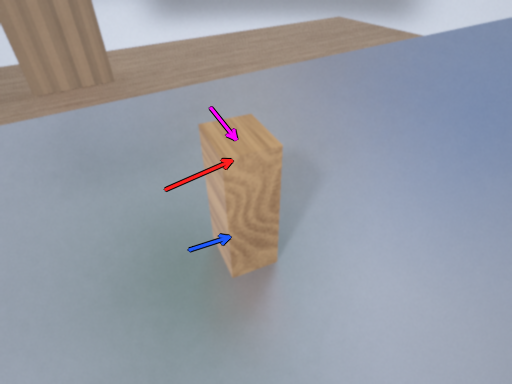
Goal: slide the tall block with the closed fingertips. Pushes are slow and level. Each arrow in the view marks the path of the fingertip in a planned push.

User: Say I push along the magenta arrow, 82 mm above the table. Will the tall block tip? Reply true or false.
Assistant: true
